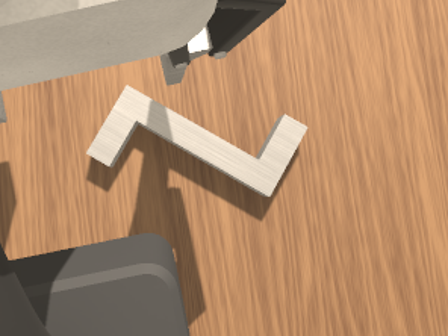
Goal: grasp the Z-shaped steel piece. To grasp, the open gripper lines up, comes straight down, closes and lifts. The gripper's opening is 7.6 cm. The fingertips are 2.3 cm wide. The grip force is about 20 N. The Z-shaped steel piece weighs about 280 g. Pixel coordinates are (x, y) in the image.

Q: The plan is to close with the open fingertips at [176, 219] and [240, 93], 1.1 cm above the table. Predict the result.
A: It's held firmly, and lifts cleanly.
